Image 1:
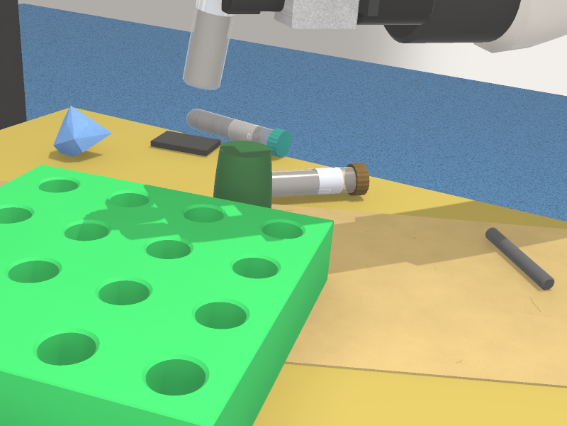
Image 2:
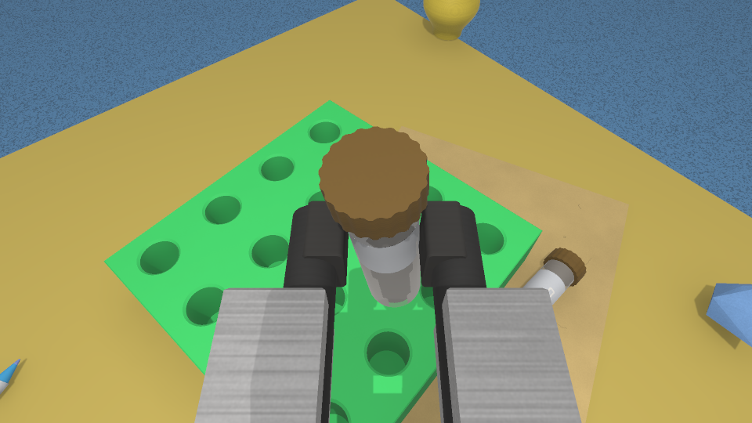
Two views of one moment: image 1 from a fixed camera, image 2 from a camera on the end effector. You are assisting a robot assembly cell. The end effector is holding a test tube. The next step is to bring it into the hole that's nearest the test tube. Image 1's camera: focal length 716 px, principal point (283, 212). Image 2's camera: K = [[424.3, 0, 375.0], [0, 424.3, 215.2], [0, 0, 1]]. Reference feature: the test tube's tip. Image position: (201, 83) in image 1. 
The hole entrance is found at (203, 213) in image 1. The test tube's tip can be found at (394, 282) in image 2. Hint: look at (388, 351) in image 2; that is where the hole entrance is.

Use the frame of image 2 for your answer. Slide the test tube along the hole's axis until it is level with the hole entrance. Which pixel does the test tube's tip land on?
(389, 344)
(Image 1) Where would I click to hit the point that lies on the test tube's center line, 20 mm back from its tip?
(207, 48)
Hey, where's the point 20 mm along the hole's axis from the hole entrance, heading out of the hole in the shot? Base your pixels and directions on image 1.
(205, 181)
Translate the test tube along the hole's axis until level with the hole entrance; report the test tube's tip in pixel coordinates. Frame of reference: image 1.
(197, 213)
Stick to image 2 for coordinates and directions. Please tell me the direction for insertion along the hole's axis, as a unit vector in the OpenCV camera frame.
[0.00, 0.57, 0.82]
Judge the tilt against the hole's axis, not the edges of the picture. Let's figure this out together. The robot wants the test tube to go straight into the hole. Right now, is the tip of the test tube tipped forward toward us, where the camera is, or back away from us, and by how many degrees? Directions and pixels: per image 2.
Back away from us, 7.9 degrees.
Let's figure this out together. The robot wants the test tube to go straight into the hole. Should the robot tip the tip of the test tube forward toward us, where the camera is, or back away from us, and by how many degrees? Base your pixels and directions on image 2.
Forward toward us, 7.9 degrees.
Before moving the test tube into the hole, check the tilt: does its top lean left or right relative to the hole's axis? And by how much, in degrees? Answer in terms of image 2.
5.0° left
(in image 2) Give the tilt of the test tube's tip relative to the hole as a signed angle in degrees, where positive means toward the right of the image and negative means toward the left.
+5.0°
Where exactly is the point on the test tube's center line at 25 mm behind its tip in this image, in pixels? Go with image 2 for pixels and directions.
(390, 260)
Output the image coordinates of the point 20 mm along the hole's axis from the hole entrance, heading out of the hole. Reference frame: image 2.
(389, 339)
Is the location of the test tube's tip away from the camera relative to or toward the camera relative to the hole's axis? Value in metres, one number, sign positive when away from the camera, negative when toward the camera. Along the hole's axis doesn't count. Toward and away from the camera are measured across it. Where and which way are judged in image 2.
0.0039
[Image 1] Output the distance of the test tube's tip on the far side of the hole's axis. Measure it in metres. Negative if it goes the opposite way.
-0.0007
